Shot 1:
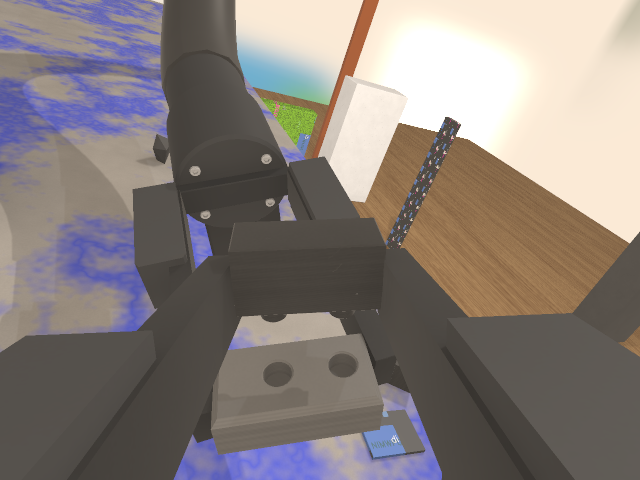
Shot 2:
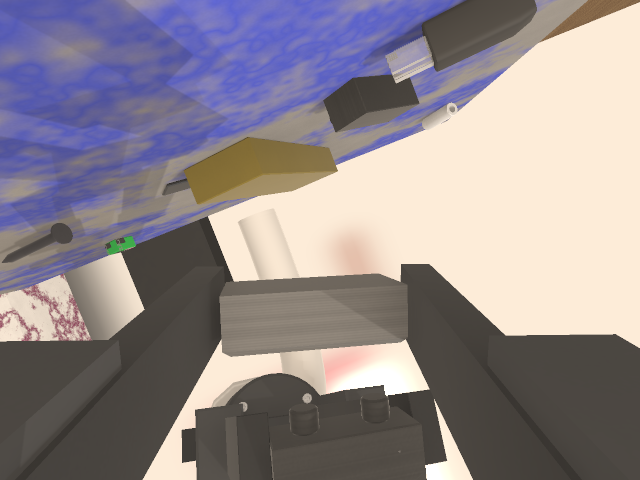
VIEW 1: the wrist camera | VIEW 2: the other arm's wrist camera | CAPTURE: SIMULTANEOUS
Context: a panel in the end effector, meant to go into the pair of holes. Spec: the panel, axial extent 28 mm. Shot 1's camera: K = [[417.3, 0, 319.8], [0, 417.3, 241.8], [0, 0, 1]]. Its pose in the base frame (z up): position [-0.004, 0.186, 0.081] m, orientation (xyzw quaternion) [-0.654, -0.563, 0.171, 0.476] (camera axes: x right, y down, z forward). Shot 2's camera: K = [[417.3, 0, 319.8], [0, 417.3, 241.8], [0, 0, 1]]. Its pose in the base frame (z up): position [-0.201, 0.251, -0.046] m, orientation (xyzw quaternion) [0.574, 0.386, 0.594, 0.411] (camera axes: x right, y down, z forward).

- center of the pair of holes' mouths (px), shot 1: (310, 368)
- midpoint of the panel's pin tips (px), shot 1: (307, 313)
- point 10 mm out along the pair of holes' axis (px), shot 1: (309, 347)
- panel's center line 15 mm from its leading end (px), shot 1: (307, 271)
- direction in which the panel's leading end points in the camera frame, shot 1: [0.00, 0.87, 0.50]
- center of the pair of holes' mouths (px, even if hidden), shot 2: (329, 337)
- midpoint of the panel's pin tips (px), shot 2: (339, 401)
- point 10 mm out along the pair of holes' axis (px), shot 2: (330, 370)
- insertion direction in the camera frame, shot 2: [-0.04, -1.00, -0.05]
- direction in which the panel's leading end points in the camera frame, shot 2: [-0.08, -0.99, 0.07]
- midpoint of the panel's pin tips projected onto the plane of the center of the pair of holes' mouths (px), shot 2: (337, 344)
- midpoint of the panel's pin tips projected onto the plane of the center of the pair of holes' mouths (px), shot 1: (308, 347)

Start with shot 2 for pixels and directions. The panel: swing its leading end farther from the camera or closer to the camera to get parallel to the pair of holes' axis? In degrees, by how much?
7° closer

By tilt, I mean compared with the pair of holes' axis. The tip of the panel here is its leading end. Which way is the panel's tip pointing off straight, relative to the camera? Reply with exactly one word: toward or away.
away

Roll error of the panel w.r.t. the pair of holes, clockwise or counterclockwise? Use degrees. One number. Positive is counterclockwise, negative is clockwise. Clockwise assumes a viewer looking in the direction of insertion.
-4

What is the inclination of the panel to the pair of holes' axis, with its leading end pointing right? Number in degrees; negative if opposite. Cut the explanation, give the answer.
-3

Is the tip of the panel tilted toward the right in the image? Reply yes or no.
no

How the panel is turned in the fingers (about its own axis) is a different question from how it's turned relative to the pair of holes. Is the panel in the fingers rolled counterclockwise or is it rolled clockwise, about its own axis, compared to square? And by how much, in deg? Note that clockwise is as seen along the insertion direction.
3° counterclockwise

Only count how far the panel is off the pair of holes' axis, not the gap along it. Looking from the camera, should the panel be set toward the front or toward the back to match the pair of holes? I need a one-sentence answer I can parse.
It should be set toward the back.

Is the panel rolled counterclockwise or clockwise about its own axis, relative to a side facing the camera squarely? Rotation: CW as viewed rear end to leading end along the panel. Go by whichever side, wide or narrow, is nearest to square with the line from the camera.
clockwise
